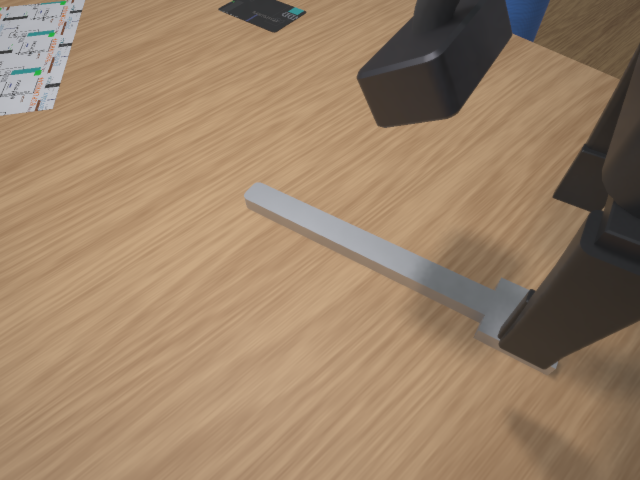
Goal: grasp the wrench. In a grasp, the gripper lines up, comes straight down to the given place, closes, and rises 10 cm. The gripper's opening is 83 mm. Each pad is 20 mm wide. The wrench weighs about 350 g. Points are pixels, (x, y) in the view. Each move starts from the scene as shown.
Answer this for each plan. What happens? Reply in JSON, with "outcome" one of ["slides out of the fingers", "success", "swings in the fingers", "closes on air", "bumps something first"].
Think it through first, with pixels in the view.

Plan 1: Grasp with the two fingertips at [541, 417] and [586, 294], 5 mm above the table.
Way in: clear.
The fingers overlap it by 6 mm from their tips.
Width at the pads: 38 mm
Once gripped, the pads press on it head-on.
Weight: about 350 g
Center of mass: [399, 264], 95 mm horizontally from the middle of where it's gripped
That's more twist than the pads can resist.
Answer: {"outcome": "swings in the fingers"}

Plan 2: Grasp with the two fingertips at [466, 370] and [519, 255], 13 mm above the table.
Way in: clear.
Between the pads: nothing. They close 3 mm short of it.
Answer: {"outcome": "closes on air"}
